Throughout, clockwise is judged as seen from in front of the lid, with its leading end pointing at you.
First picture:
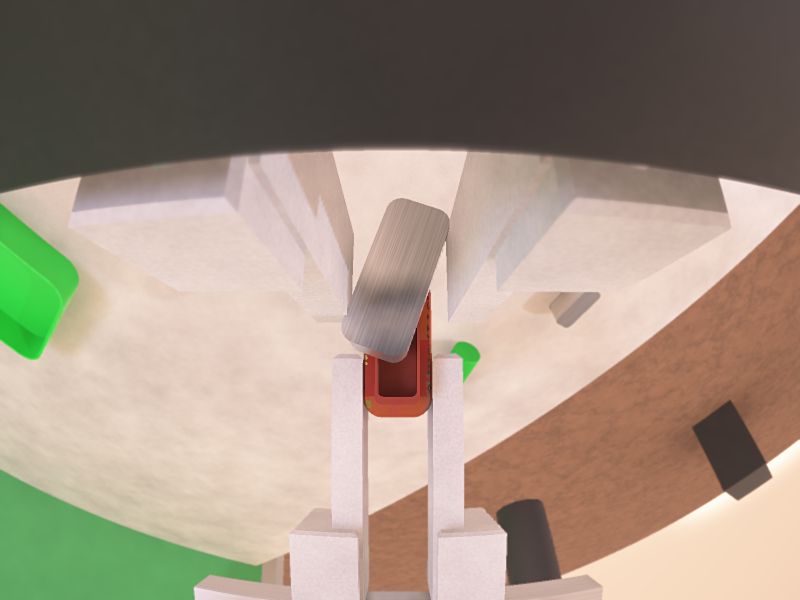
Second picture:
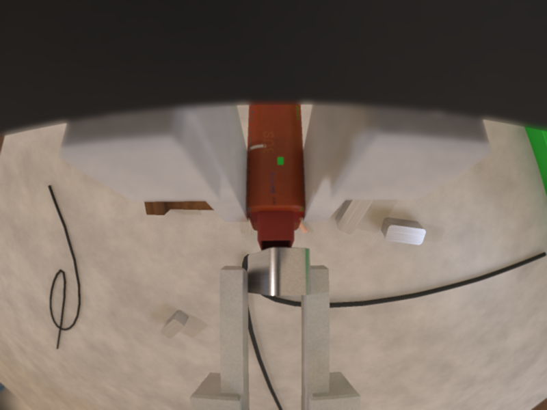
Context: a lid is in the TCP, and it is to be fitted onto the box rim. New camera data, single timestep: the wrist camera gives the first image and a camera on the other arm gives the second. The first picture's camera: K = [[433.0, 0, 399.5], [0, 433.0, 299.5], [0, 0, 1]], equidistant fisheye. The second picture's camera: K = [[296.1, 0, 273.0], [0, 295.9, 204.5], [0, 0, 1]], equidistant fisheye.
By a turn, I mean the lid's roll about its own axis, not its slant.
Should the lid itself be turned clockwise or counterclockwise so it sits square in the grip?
Clockwise
